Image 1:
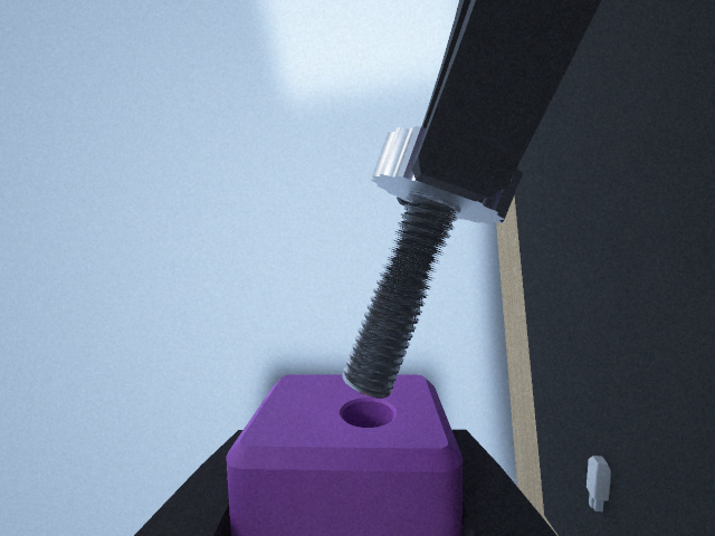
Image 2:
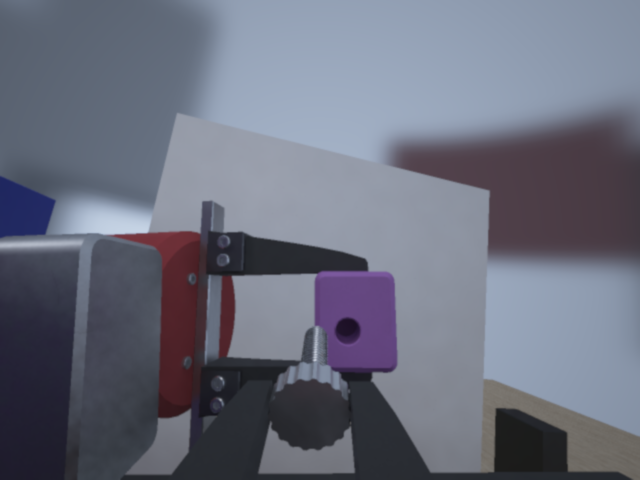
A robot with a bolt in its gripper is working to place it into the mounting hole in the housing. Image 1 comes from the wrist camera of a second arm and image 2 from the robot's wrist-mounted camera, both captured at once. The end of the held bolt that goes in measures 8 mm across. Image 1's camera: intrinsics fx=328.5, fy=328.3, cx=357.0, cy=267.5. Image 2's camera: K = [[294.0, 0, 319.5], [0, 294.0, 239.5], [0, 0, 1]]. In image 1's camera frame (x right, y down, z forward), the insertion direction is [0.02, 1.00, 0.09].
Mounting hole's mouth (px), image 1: (367, 411)
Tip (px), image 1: (365, 384)
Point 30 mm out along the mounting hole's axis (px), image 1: (364, 250)
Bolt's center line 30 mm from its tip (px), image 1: (438, 191)
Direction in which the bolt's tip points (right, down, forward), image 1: [-0.34, 0.94, 0.09]
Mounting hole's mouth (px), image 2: (347, 331)
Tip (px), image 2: (316, 336)
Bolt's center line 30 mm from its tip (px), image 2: (310, 400)
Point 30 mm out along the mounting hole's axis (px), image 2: (352, 347)
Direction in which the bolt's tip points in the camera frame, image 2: [0.03, -0.20, 0.98]
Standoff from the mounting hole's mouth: 10 mm
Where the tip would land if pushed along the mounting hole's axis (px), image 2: (317, 331)
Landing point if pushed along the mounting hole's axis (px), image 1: (367, 450)
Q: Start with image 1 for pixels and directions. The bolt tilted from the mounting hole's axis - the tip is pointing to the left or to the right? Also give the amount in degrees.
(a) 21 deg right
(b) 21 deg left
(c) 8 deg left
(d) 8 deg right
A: b
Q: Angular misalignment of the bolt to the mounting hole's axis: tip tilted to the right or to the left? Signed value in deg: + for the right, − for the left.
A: -21
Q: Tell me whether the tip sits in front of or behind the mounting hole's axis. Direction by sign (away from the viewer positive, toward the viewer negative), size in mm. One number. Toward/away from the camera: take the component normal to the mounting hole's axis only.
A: -11
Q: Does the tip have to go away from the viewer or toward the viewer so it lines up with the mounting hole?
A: Away
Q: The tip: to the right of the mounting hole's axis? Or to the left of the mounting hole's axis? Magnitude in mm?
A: 0 mm
